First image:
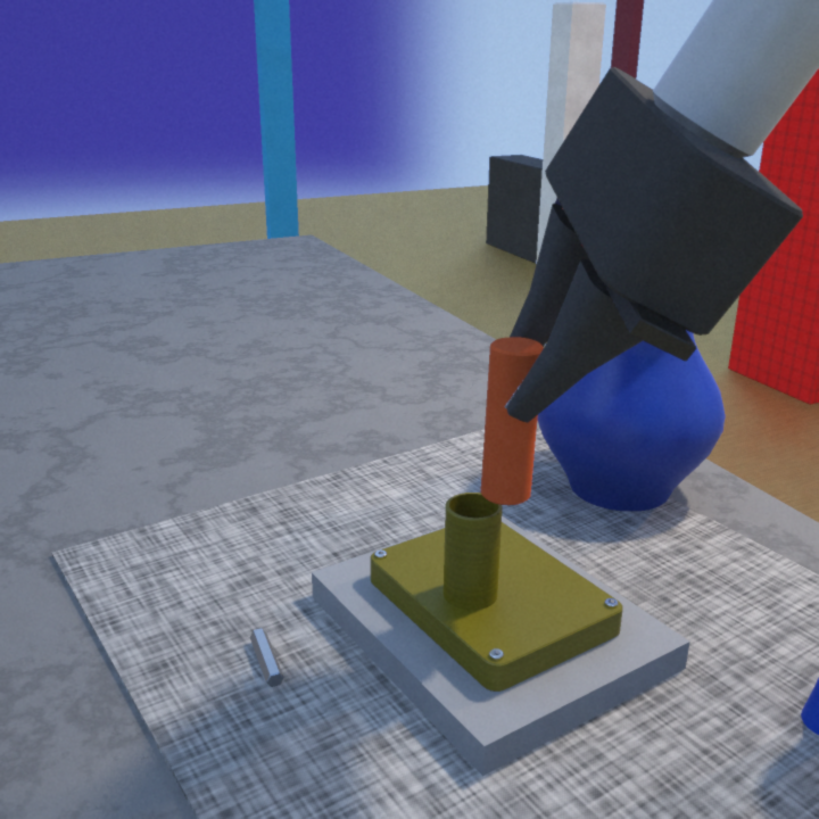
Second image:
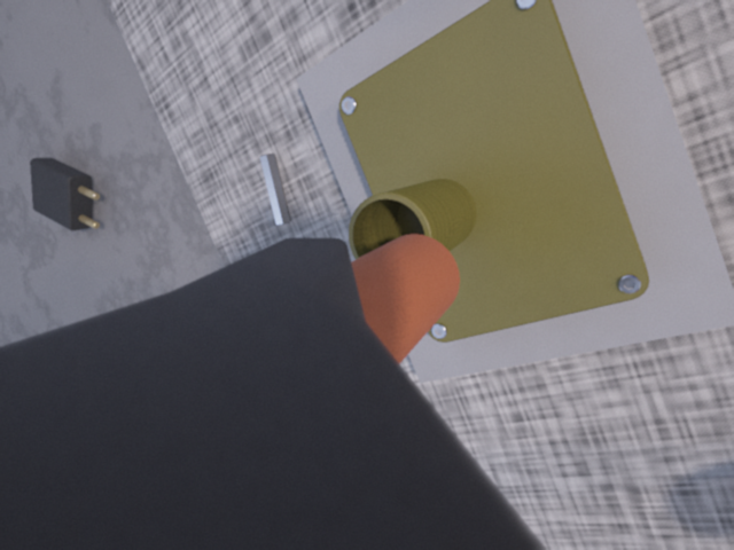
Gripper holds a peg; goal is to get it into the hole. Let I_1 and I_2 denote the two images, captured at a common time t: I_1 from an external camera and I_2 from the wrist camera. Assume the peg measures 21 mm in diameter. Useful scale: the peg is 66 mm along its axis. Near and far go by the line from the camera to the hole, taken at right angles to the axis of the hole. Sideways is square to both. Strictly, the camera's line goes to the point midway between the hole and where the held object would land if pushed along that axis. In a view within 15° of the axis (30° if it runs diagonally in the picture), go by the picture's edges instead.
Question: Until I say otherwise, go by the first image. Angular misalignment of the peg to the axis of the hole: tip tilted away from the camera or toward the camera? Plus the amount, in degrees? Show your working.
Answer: If it were straight, the peg would be seen about 62° from end-on
It's seen about 62° from end-on
Its rear end leans 62 - 62 = 0°
So: 0°
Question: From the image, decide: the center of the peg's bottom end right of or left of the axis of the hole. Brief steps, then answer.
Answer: Tip at (505, 494), hole at (473, 505)
Gap along the axis ≈ 8.0 mm
Pushed straight in, it lands at (504, 510)
Its miss has a component of 30.9 px right
Scale that way ≈ 2.35 px/mm
Offset = 30.9 / 2.35 = 13.1 mm
So: Right
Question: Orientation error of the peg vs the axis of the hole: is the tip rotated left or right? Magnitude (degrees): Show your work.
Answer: Tip at (505, 494)
50 mm back along its center line: (514, 383)
If it were straight, that would be at (511, 383)
The difference has a component of 2.5 px right
At about 2.52 px/mm, that's 2.5 / 2.52 = 1.0 mm
Its rear end leans asin(1.0 / 50) = 1° that way, so its tip points left
So: Left, 1°
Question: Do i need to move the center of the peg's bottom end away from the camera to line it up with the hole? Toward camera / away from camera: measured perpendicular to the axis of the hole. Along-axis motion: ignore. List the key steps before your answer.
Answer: The first image: tip at (505, 494), hole at (473, 505)
The second image: tip at (418, 276), hole at (387, 239)
Let g be the gap along the axis, d the offset away from the first image's camera, and s the offset to the right in the first image
s ≈ 13.1 mm
In the first image it looks 5.3 mm out along the axis: 0.87 g + 0.49 d - 0.01 s = 5.3
In the second image it looks -3.0 mm out along the axis: 0.46 g - 0.6 d - 0.65 s = -3.0
Solving: g = 8.0 mm, d = -3.1 mm
So: Yes
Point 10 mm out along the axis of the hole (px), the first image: (474, 484)
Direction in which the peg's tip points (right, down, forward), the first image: [-0.03, 0.92, 0.39]
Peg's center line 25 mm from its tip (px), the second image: (374, 309)
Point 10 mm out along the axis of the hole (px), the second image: (370, 247)
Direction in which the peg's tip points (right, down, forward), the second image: [0.44, -0.26, 0.86]
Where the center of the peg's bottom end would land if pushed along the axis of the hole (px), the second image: (429, 267)
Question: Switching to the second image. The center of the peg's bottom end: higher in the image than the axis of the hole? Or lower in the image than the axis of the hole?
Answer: Lower
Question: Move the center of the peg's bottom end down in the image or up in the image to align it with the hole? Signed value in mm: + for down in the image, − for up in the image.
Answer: -12.0
